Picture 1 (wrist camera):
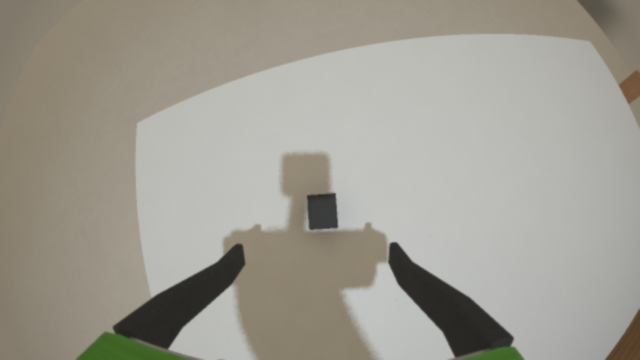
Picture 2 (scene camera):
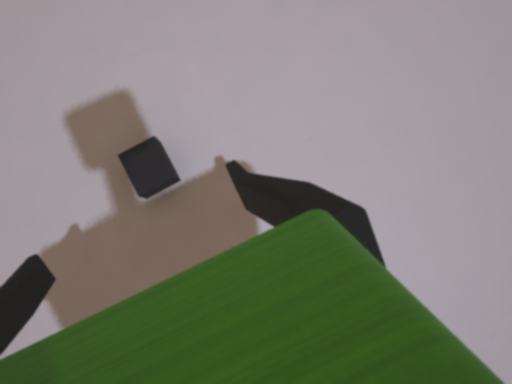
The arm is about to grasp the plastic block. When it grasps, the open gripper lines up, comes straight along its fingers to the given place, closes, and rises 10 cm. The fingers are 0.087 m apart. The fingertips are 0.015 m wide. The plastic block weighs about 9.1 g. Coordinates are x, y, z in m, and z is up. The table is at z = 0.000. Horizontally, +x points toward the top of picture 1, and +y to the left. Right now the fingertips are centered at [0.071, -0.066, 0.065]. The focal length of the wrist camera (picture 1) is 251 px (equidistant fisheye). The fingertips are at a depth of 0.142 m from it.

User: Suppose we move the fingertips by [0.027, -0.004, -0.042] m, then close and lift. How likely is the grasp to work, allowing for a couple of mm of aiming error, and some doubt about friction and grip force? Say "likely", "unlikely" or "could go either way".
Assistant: unlikely

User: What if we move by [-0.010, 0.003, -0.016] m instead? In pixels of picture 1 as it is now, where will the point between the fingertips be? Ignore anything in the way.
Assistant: [311, 270]

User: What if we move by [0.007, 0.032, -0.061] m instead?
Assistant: [282, 245]

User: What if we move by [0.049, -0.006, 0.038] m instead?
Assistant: [322, 153]

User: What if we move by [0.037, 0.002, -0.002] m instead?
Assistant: [312, 195]

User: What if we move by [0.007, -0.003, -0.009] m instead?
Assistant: [321, 245]

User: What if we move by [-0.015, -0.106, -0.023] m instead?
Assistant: [462, 267]

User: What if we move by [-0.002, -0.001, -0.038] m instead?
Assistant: [320, 258]

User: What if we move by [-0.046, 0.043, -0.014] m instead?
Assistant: [251, 320]
